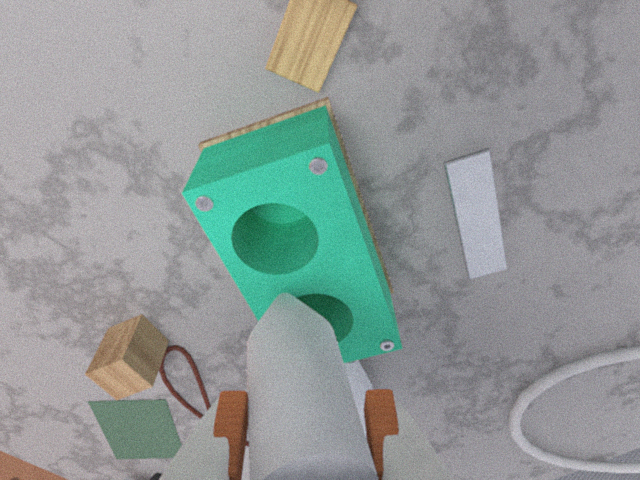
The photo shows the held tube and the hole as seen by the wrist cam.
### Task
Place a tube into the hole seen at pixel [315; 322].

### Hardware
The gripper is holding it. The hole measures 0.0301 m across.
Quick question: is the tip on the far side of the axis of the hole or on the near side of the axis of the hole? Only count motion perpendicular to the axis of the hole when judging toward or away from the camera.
near side
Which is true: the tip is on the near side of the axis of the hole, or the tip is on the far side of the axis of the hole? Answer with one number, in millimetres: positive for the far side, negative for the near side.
-14.2
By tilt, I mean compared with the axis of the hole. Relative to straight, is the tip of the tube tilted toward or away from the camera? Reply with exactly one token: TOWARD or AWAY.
AWAY
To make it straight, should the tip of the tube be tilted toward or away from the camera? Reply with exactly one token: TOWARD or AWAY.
TOWARD
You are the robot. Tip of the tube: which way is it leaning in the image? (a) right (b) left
b
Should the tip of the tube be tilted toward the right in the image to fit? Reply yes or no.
yes
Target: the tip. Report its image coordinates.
x=284, y=301
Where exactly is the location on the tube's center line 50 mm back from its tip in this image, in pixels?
x=301, y=404
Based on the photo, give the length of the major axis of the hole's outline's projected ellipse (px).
76 px
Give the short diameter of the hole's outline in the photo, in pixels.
55 px
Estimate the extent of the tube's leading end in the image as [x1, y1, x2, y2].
[275, 292, 294, 309]
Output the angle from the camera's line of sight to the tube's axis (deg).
34.1°
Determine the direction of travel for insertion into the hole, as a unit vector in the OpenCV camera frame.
[-0.02, -0.57, 0.82]
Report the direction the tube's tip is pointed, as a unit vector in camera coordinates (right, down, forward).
[-0.16, -0.44, 0.89]
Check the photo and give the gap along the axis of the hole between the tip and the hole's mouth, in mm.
3.6 mm
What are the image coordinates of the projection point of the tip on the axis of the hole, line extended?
x=315, y=329
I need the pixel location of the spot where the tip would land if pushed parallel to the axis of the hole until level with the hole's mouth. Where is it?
x=285, y=294
